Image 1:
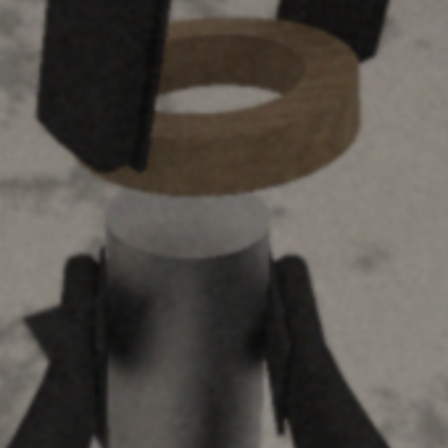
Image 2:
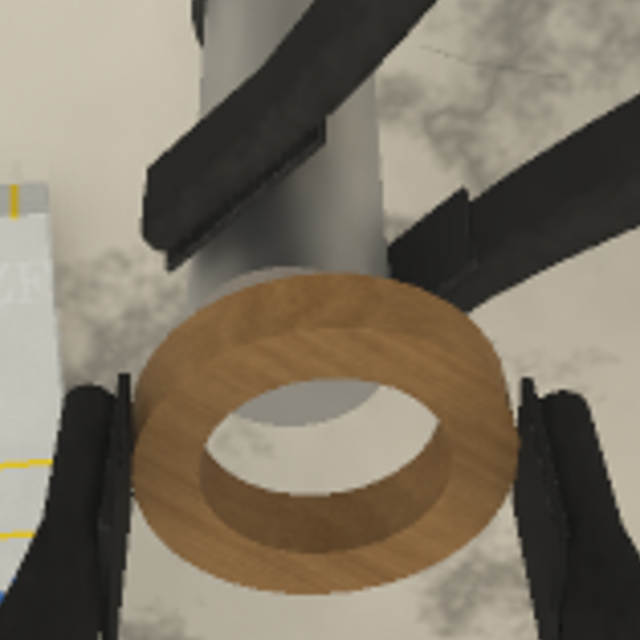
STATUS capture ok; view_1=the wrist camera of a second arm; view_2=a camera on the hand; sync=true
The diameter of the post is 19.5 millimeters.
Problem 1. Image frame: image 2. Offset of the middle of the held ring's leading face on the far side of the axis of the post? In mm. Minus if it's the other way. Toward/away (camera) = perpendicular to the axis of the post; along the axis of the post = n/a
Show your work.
Image 2: leading end at [319, 411], post at [288, 349]
Image 1: leading end at [212, 125], post at [187, 214]
Let g be the gap along the axis, d the offset away from image 2's camera, and s the offset to the right in image 2
s ≈ 2.6 mm
In image 2 it looks 5.2 mm out along the axis: 0.66 g + 0.75 d - 0.01 s = 5.2
In image 1 it looks 2.5 mm across the axis (right is positive): -0.74 d - 0.67 s = 2.5
Solving: g = 14.4 mm, d = -5.7 mm
Answer: -5.7
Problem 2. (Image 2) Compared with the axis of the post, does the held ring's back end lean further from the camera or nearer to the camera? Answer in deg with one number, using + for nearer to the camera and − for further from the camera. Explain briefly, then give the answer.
If it were straight, the held ring would be seen about 43° from end-on
It's seen about 46° from end-on
Its back end leans 46 - 43 = 3° further from the camera, so its leading end points nearer to the camera
Answer: -3
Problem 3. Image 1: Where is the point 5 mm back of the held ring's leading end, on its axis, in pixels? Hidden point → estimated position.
[208, 84]
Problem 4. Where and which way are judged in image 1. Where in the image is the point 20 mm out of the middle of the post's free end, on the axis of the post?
[189, 58]
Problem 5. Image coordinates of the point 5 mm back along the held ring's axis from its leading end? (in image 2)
[324, 455]
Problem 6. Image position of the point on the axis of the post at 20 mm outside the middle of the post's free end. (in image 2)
[289, 507]
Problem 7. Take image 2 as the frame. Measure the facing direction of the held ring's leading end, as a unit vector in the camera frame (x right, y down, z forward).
[-0.04, -0.62, 0.79]
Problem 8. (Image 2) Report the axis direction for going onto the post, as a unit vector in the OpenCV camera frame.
[0.03, -0.57, 0.82]
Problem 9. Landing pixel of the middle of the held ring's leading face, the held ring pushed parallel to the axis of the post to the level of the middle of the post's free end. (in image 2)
[316, 300]
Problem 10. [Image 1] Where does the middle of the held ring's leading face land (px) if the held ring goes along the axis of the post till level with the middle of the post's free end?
[209, 240]
